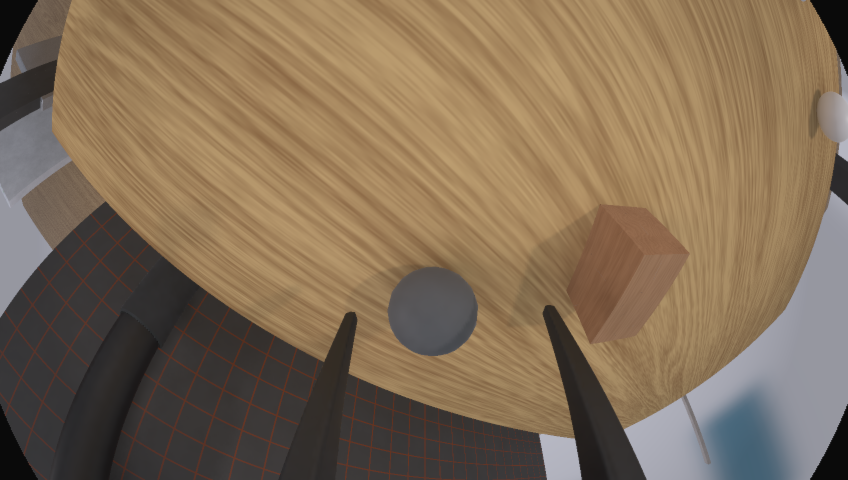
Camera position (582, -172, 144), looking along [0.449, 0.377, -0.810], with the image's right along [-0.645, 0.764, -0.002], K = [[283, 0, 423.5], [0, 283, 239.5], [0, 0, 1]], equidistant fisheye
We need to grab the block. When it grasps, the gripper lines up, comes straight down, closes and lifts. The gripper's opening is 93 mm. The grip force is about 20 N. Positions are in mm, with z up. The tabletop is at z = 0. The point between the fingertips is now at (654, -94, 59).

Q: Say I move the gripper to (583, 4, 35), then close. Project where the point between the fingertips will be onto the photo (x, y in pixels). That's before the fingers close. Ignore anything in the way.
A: (624, 283)

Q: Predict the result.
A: It's held firmly, and lifts cleanly.

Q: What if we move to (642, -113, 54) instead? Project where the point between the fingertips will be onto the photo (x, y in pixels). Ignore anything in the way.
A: (439, 275)

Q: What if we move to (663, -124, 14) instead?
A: (396, 239)

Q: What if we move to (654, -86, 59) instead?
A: (463, 321)
